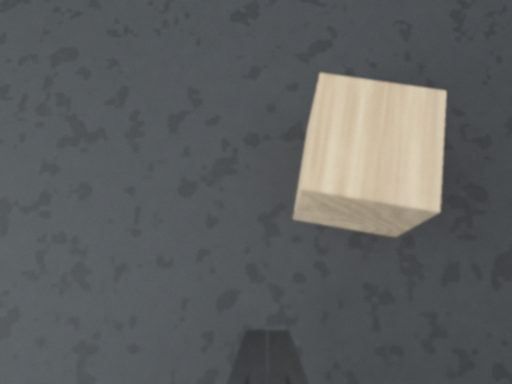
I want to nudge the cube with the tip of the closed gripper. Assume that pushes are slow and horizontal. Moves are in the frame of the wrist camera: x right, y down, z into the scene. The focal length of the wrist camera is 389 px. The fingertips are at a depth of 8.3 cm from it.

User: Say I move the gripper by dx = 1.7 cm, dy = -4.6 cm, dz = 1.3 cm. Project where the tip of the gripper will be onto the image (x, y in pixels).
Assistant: (336, 135)

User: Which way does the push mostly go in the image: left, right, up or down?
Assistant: up

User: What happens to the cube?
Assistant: It slides, and turns clockwise by about 35° (seen from above).
